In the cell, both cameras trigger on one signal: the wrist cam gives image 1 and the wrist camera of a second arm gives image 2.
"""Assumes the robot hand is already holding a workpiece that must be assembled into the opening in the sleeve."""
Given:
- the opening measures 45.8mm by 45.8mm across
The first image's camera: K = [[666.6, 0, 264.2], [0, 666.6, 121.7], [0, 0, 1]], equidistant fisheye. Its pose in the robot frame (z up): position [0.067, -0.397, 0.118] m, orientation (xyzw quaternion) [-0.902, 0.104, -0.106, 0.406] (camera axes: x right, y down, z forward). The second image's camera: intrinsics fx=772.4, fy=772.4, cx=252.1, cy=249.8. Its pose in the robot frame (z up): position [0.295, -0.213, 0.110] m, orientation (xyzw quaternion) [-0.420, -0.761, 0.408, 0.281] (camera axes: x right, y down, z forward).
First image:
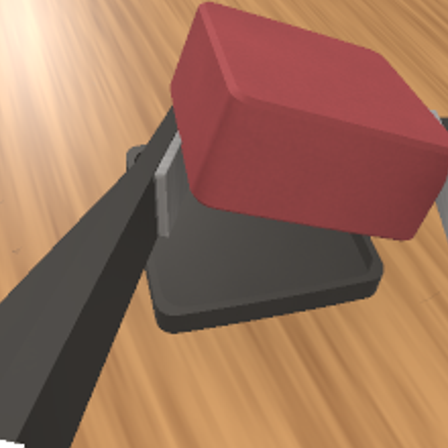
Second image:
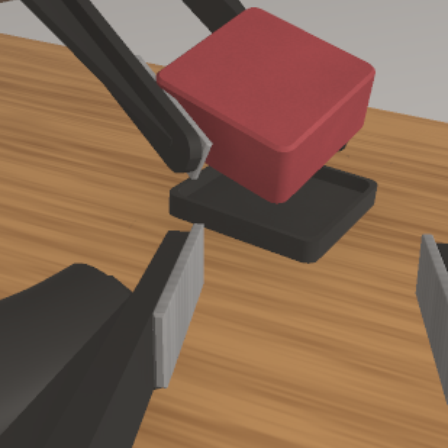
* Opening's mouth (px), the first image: (248, 208)
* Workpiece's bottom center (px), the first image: (283, 160)
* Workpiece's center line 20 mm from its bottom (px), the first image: (322, 73)
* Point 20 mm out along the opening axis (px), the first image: (256, 143)
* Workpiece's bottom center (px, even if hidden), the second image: (262, 128)
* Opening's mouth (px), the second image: (277, 187)
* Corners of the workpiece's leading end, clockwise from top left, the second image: (157, 133), (248, 62), (363, 123), (278, 206)
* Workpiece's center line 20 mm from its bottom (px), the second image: (267, 73)
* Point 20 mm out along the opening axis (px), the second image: (284, 125)
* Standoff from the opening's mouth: 19.2 mm
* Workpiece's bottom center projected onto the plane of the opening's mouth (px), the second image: (256, 187)
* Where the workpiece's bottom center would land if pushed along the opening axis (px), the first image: (272, 222)
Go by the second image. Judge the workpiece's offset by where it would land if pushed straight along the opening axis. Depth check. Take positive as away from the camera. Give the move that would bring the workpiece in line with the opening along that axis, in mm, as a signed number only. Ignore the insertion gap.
+1.9
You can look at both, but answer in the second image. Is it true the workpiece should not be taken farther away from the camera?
No
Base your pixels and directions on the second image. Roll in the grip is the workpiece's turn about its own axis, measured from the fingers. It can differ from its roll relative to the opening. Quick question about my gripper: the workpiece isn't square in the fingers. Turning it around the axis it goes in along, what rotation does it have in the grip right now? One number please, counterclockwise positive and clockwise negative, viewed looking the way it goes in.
18°
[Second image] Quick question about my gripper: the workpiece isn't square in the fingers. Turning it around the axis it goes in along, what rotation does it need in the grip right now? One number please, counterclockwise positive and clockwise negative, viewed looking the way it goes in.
-18°
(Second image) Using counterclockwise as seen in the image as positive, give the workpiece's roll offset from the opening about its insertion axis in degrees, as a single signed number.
-6
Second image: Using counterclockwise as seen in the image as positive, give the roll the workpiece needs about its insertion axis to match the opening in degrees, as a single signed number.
6
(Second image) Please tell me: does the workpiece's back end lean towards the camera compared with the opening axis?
Yes
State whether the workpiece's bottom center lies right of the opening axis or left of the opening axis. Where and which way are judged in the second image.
Left
